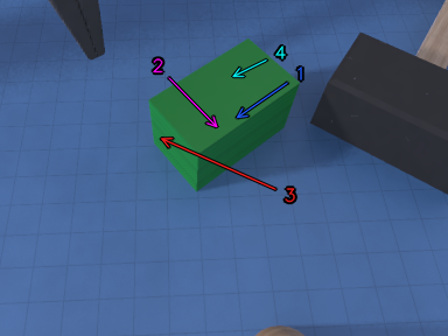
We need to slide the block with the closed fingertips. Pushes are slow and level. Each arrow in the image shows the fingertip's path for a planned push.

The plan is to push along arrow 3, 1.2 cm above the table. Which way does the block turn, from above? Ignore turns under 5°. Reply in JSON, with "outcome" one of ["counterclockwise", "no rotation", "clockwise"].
{"outcome": "clockwise"}
